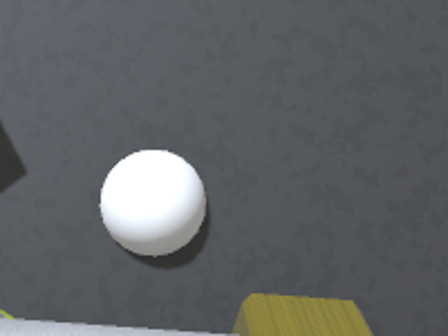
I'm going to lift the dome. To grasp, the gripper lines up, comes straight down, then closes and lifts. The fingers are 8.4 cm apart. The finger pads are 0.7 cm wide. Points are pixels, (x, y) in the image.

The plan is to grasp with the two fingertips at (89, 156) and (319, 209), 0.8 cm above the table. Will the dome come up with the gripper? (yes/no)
no
